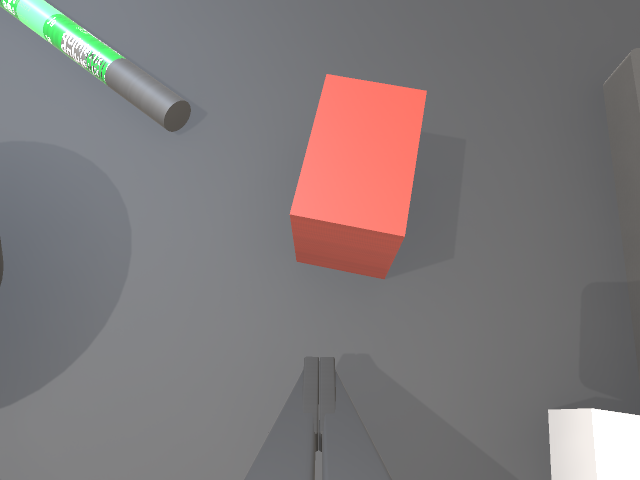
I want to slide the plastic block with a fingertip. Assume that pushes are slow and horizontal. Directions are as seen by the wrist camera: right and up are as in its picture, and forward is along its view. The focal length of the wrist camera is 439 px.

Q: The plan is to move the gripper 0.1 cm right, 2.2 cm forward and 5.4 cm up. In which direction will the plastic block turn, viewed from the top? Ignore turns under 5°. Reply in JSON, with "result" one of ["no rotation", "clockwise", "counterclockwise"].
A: {"result": "clockwise"}

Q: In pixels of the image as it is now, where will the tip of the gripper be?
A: (320, 212)

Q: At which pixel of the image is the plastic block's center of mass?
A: (357, 182)

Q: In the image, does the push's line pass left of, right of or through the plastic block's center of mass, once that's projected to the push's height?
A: Left of it

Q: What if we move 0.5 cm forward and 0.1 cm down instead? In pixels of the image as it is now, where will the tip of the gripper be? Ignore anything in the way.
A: (319, 364)

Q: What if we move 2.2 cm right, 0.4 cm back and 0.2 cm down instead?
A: (385, 372)

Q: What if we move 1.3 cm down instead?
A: (319, 401)

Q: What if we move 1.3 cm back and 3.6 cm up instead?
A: (319, 261)

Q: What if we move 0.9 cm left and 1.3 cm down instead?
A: (293, 401)
